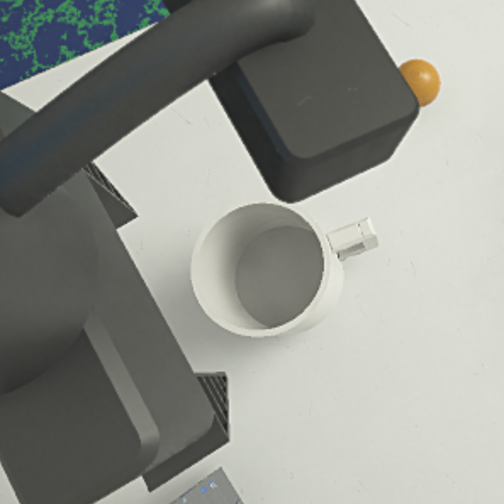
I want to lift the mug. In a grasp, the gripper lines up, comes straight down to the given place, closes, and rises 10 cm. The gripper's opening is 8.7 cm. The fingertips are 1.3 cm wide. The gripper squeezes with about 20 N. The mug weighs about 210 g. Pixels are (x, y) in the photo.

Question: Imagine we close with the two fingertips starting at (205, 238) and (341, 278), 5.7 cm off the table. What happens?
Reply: It's held firmly, and lifts cleanly.
